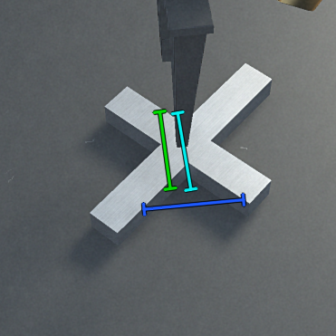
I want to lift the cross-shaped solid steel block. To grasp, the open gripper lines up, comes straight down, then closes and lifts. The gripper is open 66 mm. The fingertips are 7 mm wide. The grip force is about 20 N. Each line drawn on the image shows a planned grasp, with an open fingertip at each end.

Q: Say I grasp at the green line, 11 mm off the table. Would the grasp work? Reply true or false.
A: false
